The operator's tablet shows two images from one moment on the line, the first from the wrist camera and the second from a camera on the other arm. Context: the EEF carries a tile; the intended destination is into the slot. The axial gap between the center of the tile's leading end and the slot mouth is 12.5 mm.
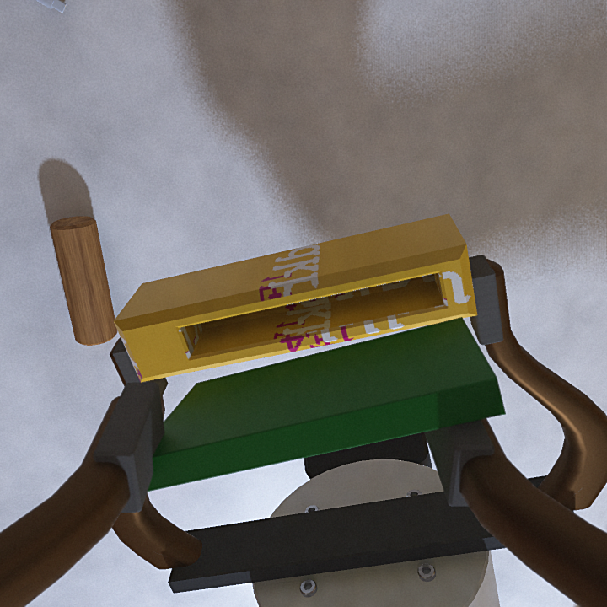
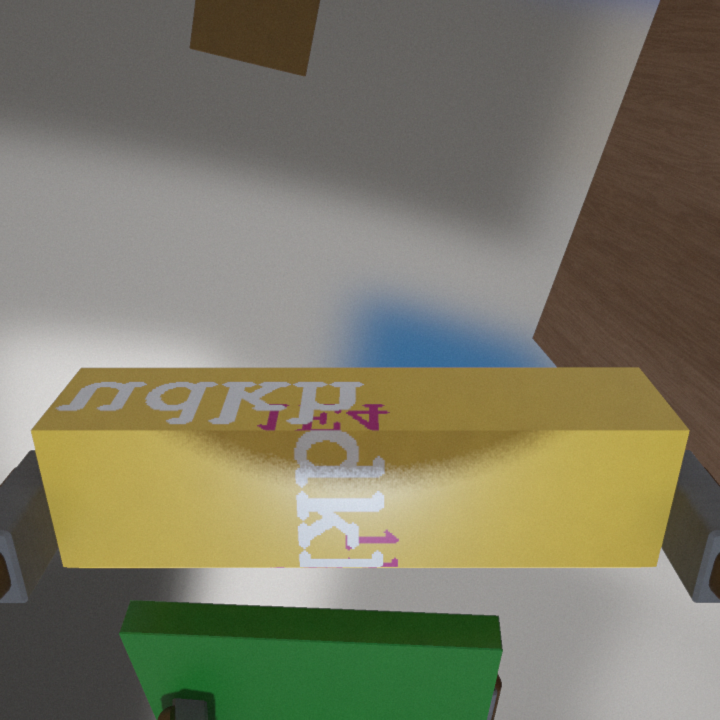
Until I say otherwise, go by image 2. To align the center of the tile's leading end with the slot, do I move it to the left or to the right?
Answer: Right

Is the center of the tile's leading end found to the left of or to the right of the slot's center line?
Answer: Left

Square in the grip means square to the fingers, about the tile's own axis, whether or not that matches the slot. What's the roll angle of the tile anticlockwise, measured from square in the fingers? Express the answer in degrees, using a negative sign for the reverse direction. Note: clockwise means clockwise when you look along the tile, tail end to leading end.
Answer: 16

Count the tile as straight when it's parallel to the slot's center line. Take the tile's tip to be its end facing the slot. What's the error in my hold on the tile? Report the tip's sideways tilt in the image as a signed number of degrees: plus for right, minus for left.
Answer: -2°

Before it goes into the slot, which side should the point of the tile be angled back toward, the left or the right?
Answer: It should be angled back toward the right.

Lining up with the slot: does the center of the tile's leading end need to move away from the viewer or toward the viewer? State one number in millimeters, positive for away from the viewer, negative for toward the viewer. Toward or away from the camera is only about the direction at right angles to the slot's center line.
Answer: 5

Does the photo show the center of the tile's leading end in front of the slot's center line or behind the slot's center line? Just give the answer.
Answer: In front

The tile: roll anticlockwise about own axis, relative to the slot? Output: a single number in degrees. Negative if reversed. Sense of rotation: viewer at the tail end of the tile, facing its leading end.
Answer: 3

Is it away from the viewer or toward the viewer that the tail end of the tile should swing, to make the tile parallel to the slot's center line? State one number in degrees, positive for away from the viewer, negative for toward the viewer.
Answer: -13

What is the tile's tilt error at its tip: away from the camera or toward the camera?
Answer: The tip is off by 13° toward the camera.
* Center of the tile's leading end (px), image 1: (327, 363)
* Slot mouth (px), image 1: (308, 317)
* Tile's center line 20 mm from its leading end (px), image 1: (318, 399)
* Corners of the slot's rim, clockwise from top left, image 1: (179, 328), (439, 273), (444, 306), (190, 357)
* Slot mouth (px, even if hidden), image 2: (331, 536)
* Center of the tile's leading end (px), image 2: (310, 623)
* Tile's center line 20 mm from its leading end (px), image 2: (316, 686)
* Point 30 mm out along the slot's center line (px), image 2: (334, 673)
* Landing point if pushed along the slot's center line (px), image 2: (307, 561)
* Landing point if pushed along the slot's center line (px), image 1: (328, 335)

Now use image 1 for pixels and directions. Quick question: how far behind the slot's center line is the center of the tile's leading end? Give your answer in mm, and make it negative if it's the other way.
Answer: 4
